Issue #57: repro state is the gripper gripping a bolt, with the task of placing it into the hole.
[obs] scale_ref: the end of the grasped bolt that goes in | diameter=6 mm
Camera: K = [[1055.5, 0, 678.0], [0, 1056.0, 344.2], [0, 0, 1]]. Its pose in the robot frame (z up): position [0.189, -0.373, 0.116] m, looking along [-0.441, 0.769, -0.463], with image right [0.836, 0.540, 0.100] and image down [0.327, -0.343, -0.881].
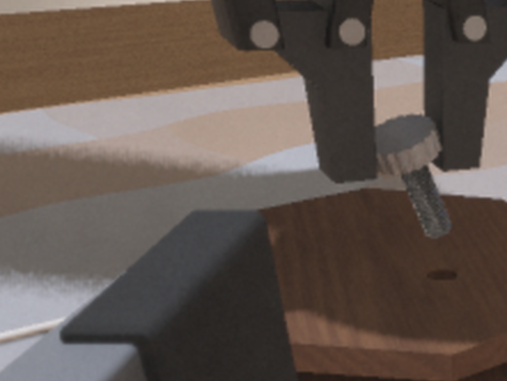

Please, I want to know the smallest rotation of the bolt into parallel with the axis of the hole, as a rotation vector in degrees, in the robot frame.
[-22, 4, 0]

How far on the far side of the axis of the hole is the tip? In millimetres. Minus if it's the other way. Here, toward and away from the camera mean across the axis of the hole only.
3

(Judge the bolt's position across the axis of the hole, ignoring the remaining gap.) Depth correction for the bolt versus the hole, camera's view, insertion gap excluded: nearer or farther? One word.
nearer
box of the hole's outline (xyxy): [426, 266, 457, 279]
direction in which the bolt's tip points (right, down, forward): [0.17, 0.71, 0.68]

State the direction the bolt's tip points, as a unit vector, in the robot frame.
[0.08, 0.37, -0.92]
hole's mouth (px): (442, 272)
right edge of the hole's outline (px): (457, 272)

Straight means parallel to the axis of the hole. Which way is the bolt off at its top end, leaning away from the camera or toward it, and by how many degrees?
Toward the camera, 13°
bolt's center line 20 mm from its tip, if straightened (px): (438, 138)
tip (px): (438, 229)

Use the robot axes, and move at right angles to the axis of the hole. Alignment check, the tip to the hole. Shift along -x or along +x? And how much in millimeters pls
+x, 2 mm

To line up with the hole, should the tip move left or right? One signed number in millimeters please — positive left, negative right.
-1
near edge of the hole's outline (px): (442, 279)
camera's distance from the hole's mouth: 23.1 cm
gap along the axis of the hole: 9 mm
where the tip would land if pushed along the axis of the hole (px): (439, 267)

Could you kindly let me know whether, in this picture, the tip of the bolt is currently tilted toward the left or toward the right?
The tip is tilted toward the right.

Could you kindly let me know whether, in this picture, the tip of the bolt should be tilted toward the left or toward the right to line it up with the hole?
The tip should be tilted toward the left.
